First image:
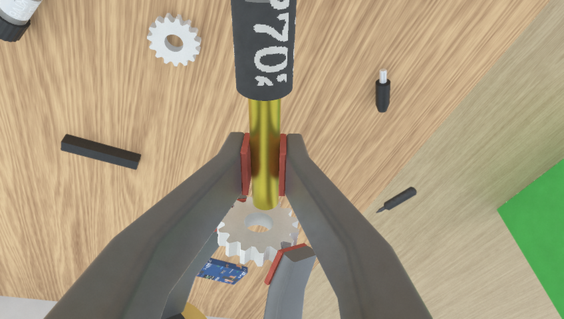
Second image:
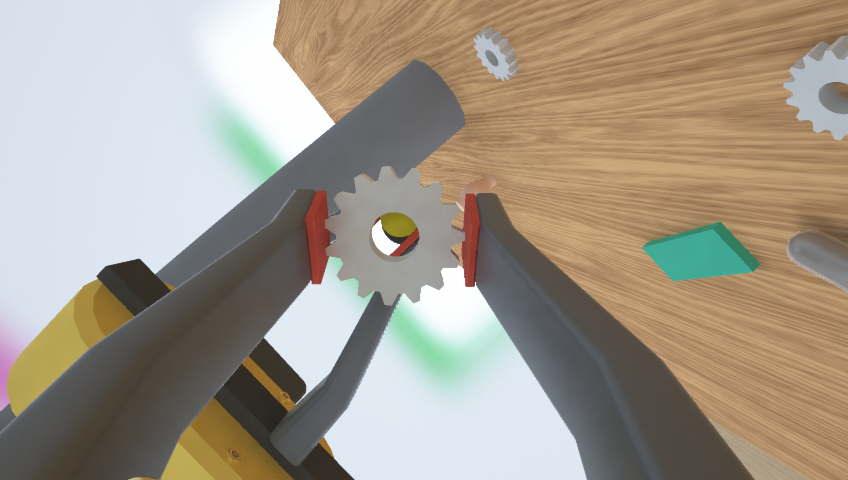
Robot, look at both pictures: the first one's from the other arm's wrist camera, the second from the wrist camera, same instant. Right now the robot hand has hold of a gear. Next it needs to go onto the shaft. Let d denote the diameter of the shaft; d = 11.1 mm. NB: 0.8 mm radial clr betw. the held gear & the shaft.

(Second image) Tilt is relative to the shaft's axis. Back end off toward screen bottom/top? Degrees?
Toward screen bottom, 8°
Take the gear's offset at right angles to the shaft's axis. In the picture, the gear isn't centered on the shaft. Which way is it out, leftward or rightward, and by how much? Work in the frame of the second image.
Leftward, 0.6 mm
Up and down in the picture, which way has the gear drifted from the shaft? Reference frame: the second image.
Down
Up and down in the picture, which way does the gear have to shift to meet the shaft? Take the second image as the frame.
Up
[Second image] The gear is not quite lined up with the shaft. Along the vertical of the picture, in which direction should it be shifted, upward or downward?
Upward
